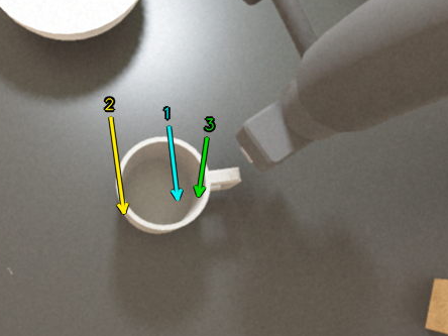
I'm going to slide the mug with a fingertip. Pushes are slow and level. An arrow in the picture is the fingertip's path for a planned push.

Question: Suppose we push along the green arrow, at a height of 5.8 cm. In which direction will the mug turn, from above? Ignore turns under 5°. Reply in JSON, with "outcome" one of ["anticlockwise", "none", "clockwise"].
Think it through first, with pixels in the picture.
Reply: The push goes from [206, 138] to [198, 195].
In the picture, it goes mostly down.
The center of mass is at [166, 188].
The push's line passes right of the center of mass.
Pushing down, right of the center of mass, turns it clockwise.
Answer: {"outcome": "clockwise"}
